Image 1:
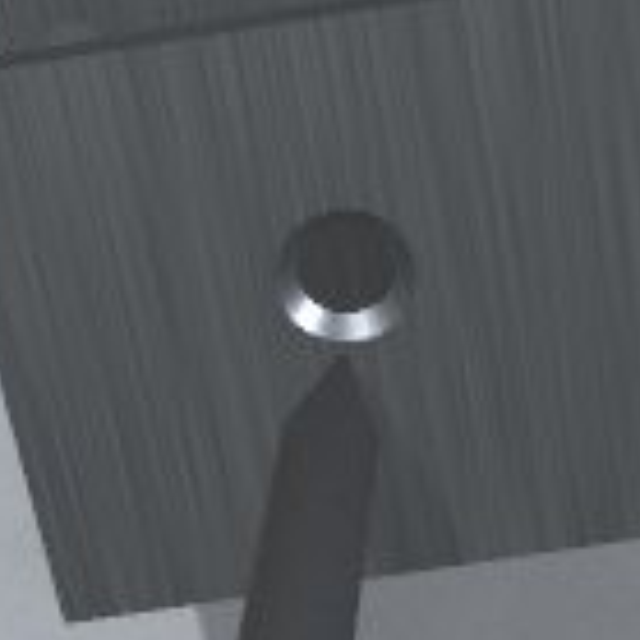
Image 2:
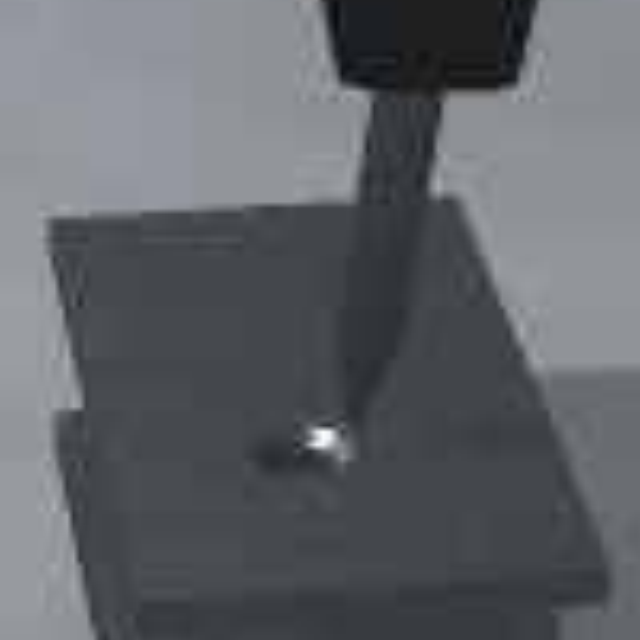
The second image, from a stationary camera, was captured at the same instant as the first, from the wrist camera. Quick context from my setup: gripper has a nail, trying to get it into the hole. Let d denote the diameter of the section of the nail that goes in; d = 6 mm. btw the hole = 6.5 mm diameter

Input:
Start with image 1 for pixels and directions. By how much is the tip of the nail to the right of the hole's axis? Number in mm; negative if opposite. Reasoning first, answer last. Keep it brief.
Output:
Tip at (343, 360), hole at (346, 276)
Gap along the axis ≈ 2.9 mm
Pushed straight in, it lands at (343, 341)
Its miss has a component of 2.6 px left
Scale that way ≈ 15.5 px/mm
Offset = 2.6 / 15.5 = 0.2 mm
So: -0.2
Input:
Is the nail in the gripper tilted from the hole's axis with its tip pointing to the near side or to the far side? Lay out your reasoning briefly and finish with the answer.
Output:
Tip at (343, 360)
20 mm back along its center line: (309, 560)
If it were straight, that would be at (343, 521)
The difference has a component of 41.2 px to the far side
At about 15.94 px/mm, that's 41.2 / 15.94 = 2.6 mm
Its rear end leans asin(2.6 / 20) = 7° that way, so its tip points to the near side
So: Near side
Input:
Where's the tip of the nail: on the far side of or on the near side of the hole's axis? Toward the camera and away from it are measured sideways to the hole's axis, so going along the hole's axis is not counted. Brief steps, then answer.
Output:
Image 1: tip at (343, 360), hole at (346, 276)
Image 2: tip at (353, 423), hole at (299, 450)
Let g be the gap along the axis, d the offset away from image 1's camera, and s the offset to the right in image 1
s ≈ -0.2 mm
In image 1 it looks 5.3 mm out along the axis: 0.39 g + 0.92 d = 5.3
In image 2 it looks 2.4 mm out along the axis: 0.88 g - 0.01 d + 0.48 s = 2.4
Solving: g = 2.9 mm, d = 4.5 mm
So: Far side
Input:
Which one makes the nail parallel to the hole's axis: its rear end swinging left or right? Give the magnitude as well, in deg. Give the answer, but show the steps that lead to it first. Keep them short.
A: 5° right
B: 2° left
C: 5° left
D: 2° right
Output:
Tip at (343, 360)
20 mm back along its center line: (309, 560)
If it were straight, that would be at (343, 521)
The difference has a component of 33.5 px left
At about 18.46 px/mm, that's 33.5 / 18.46 = 1.8 mm
Its rear end leans asin(1.8 / 20) = 5° that way, so its tip points right
So: A
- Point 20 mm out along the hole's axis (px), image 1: (346, 421)
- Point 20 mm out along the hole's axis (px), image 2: (301, 242)
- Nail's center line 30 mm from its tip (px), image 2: (404, 123)
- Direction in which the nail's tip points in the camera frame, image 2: [-0.12, 0.81, 0.57]
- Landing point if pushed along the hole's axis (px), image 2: (352, 452)
